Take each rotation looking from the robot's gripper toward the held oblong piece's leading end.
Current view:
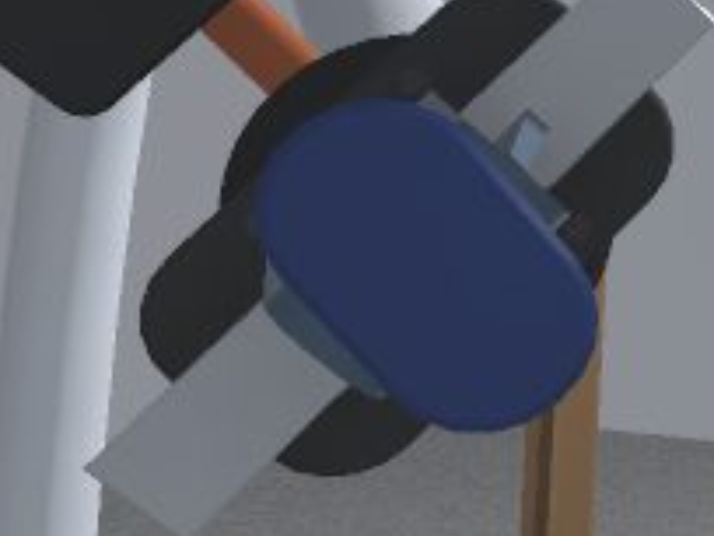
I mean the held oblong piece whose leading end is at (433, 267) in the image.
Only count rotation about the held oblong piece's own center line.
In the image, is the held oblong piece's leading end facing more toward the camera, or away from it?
Toward

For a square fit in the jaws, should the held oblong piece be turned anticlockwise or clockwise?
Clockwise

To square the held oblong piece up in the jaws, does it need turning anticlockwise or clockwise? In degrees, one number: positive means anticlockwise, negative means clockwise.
-7
